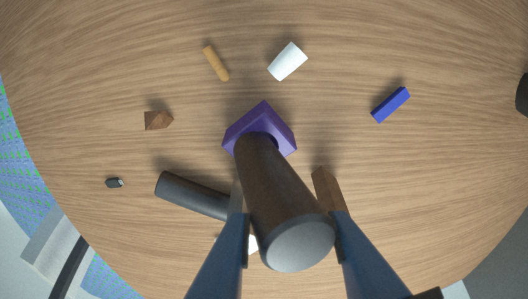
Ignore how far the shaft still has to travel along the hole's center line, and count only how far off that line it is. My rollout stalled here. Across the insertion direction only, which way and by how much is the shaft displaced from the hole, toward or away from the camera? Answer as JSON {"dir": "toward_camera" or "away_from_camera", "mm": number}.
{"dir": "toward_camera", "mm": 3.1}
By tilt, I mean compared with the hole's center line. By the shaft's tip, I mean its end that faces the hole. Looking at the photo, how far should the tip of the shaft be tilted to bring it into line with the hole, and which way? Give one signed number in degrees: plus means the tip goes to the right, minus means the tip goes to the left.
12°
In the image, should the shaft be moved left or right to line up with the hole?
Right
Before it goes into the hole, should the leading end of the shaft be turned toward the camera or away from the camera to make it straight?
toward
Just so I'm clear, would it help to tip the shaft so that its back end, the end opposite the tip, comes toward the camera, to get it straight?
No
